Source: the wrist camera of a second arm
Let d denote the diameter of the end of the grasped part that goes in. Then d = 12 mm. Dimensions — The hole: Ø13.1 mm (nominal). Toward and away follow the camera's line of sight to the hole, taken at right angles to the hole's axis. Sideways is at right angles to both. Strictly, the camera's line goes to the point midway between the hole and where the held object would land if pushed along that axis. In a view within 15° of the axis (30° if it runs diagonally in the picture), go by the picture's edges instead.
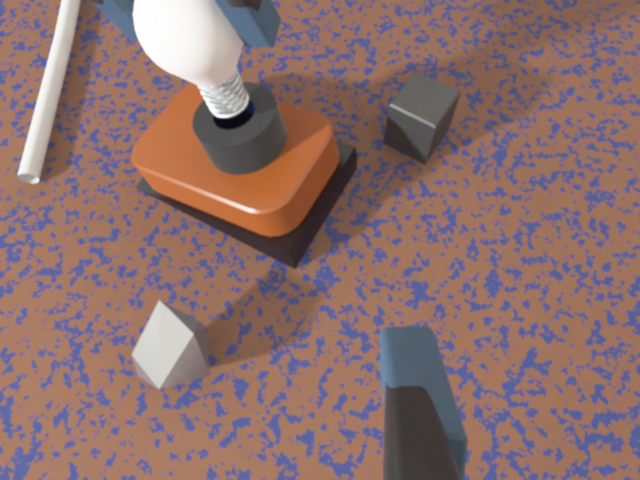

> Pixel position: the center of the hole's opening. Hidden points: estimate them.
[233, 113]
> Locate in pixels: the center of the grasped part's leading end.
[229, 103]
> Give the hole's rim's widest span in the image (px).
44 px
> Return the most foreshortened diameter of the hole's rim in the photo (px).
30 px
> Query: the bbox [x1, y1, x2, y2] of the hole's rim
[212, 97, 254, 129]
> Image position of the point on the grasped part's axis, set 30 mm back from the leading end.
[187, 12]
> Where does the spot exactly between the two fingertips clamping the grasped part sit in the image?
[202, 29]
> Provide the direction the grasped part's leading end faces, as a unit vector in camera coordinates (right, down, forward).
[0.20, 0.51, 0.84]
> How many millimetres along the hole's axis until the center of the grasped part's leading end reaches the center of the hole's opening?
5 mm
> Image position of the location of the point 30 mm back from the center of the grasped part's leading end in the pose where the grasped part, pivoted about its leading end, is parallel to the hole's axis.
[187, 12]
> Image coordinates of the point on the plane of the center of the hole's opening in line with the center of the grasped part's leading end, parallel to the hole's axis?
[236, 117]
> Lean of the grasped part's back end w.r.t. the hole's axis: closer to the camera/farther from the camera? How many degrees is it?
0 degrees
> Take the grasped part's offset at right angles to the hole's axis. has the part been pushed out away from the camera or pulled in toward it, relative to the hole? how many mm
pulled in toward the camera, 2 mm
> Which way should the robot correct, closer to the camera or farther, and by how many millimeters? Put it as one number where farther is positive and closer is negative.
+2 mm
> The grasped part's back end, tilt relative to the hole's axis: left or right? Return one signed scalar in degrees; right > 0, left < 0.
0
